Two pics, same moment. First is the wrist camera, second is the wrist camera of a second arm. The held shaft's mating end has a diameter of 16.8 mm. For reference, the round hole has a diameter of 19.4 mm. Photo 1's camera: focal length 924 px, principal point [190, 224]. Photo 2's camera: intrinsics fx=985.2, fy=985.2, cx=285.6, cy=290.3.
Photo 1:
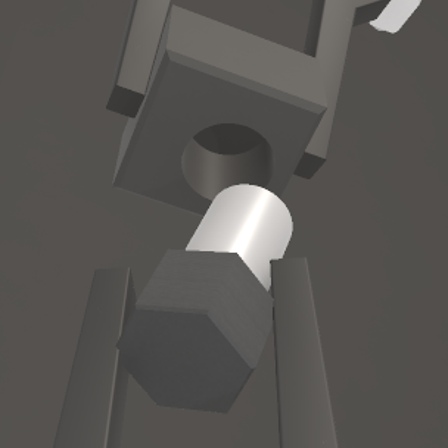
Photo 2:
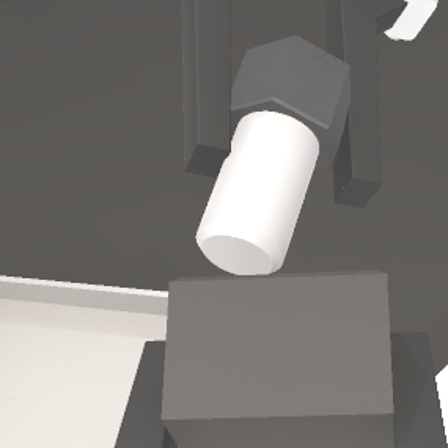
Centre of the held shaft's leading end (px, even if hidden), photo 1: [252, 217]
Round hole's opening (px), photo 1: [228, 164]
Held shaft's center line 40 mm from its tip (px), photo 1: [189, 344]
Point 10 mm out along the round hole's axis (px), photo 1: [227, 190]
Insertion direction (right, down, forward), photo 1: [0.04, -0.57, 0.82]
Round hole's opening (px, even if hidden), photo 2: [268, 319]
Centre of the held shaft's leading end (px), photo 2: [236, 256]
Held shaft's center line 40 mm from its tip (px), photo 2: [294, 93]
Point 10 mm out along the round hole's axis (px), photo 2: [268, 268]
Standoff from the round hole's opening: 1.37 cm
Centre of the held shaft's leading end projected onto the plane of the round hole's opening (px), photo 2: [235, 324]
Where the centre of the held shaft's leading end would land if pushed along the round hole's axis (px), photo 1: [251, 180]

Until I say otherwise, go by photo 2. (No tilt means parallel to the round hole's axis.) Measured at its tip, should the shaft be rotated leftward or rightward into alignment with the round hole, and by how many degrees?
Rightward, 16°

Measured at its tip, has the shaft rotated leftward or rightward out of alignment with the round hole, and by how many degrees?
Leftward, 16°

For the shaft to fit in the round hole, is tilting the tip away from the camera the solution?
Yes

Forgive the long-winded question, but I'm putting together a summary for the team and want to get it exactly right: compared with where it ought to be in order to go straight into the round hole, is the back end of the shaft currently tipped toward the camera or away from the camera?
Away

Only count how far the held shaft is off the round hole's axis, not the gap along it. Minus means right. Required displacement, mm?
-5.8 mm

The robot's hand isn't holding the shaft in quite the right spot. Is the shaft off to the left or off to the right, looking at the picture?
It's off to the left.
